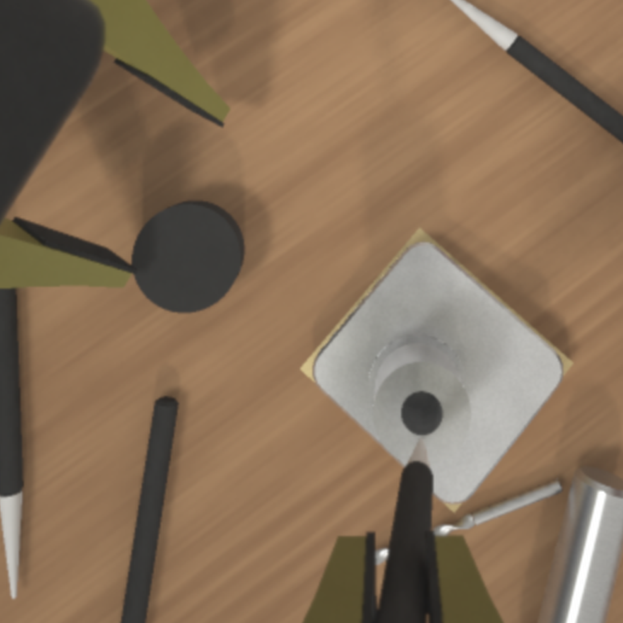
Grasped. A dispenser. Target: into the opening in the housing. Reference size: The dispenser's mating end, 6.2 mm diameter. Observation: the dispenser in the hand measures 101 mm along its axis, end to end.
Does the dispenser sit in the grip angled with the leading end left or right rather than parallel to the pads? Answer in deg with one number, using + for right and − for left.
4

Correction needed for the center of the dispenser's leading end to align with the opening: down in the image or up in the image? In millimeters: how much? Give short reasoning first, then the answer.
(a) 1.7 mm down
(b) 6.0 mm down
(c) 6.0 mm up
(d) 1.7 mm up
Leading end at (421,440), opening at (421,413)
Gap along the axis ≈ 1.2 mm
Pushed straight in, it lands at (421,439)
Its miss has a component of 26.0 px down in the image
Scale that way ≈ 4.32 px/mm
Offset = 26.0 / 4.32 = 6.0 mm
Answer: c

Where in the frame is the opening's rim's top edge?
(421,391)

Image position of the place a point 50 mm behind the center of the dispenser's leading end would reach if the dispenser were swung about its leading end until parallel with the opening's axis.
(431,516)
